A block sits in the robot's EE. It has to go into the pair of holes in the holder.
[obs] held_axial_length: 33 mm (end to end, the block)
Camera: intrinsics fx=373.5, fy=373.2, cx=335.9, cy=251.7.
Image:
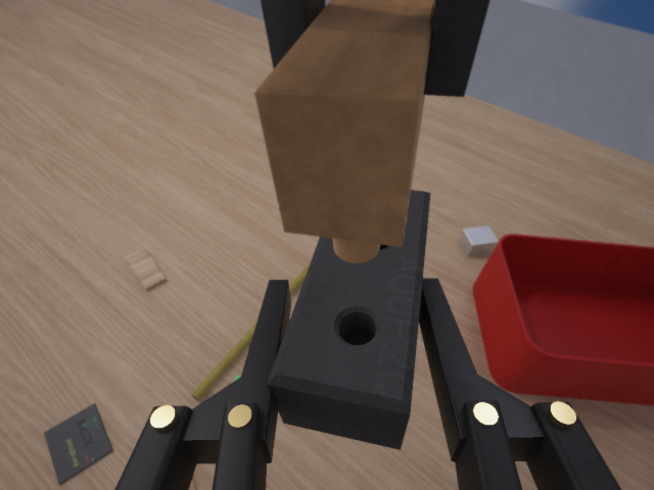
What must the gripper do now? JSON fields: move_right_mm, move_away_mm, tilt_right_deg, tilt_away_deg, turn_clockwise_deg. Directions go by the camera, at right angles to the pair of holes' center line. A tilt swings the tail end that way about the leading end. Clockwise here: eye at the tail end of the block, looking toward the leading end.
{"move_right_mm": 0.0, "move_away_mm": 0.0, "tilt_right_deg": 0, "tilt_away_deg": 0, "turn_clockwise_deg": 0}
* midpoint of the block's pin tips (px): (370, 196)
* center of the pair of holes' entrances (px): (368, 276)
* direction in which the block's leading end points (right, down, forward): [0.05, 0.68, 0.73]
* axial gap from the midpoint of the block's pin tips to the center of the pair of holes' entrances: 26.3 mm
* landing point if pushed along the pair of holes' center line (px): (368, 276)
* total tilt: 0 degrees
